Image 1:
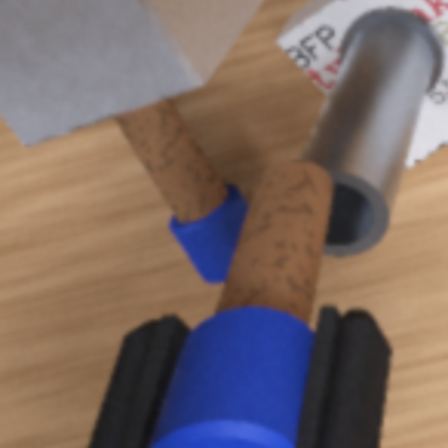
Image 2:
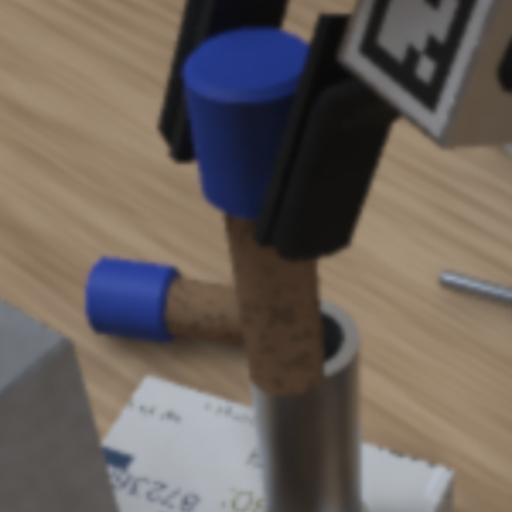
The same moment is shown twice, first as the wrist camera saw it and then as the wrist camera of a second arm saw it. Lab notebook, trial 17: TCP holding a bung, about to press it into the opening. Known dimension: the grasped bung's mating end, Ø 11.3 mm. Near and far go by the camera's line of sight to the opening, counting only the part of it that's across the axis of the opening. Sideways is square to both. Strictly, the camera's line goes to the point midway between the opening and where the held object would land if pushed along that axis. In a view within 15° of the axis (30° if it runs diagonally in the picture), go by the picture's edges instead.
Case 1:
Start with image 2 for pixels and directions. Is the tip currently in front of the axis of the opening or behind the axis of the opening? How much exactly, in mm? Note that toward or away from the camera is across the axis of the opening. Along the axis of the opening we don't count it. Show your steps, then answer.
Image 2: tip at [287, 370], opening at [302, 338]
Image 1: tip at [295, 188], opening at [334, 214]
Let g be the gap along the axis, d the offset away from image 2's camera, and s the offset to the right in image 2
s ≈ -2.6 mm
In image 2 it looks -4.4 mm out along the axis: 0.7 g + 0.71 d + 0.01 s = -4.4
In image 1 it looks -6.6 mm across the axis (right is positive): 1.0 d - 0.1 s = -6.6
Solving: g = 0.7 mm, d = -6.9 mm
So: 6.9 mm in front
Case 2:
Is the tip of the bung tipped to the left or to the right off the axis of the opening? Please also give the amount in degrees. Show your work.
Tip at [287, 370]
30 mm back along its center line: [265, 182]
If it were straight, that would be at [272, 198]
The difference has a component of 6.4 px to the left
At about 8.18 px/mm, that's 6.4 / 8.18 = 0.8 mm
Its rear end leans asin(0.8 / 30) = 2° that way, so its tip points to the right
So: 2 deg right
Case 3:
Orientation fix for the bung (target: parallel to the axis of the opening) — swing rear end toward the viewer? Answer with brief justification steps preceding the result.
If it were straight, the bung would be seen about 43° from end-on
It's seen about 50° from end-on
Its rear end leans 50 - 43 = 7° away from the viewer, so its tip points toward the viewer
So: Yes
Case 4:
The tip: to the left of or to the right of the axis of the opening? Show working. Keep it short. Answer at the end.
Tip at [287, 370], opening at [302, 338]
Gap along the axis ≈ 0.7 mm
Pushed straight in, it lands at [287, 374]
Its miss has a component of 18.0 px to the left
Scale that way ≈ 7.0 px/mm
Offset = 18.0 / 7.0 = 2.6 mm
So: Left
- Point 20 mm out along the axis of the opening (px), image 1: [297, 316]
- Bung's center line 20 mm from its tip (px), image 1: [269, 291]
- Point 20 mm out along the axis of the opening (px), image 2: [295, 228]
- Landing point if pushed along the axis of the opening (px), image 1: [296, 185]
